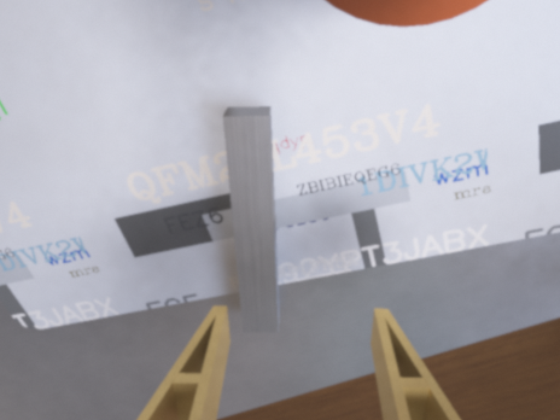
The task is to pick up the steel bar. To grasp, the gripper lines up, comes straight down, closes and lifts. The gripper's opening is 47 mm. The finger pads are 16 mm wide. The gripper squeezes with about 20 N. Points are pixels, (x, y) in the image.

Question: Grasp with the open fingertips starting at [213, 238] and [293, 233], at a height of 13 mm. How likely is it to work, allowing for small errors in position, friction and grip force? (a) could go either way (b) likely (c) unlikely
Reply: a
